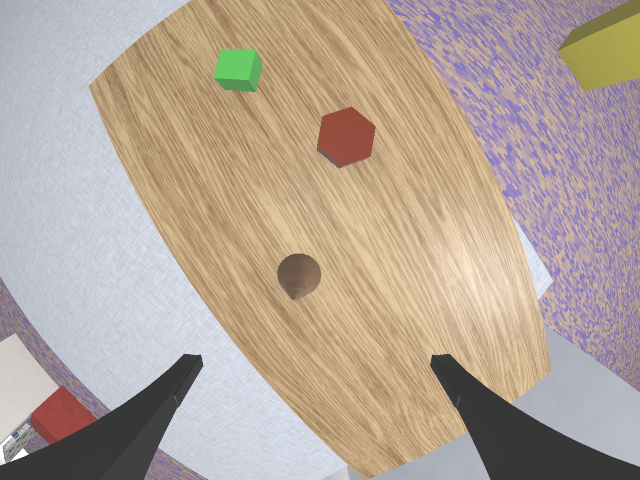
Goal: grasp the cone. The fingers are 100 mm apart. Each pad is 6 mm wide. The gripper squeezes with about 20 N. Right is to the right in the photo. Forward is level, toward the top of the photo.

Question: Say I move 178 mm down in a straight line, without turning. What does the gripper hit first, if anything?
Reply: The table
